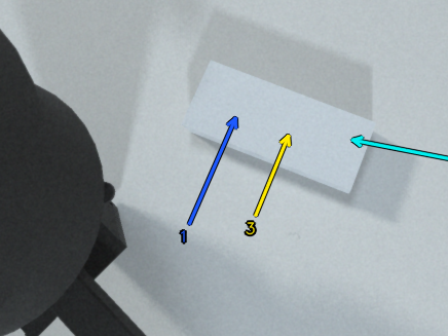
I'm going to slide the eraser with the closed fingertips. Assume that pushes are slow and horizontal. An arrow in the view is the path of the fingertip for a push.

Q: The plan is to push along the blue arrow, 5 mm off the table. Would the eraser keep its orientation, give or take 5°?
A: No
